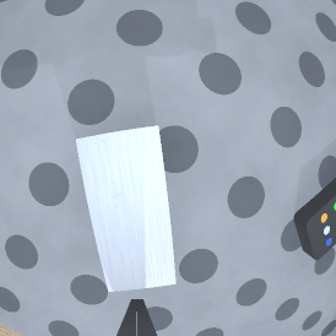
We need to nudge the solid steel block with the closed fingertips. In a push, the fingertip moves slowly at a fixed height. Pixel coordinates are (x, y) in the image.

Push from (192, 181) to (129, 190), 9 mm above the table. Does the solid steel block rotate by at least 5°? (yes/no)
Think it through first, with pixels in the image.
In the image, it goes mostly left.
The center of mass is at (130, 212).
The push's line passes above the center of mass.
Pushing left, above the center of mass, turns it counterclockwise.
Answer: yes
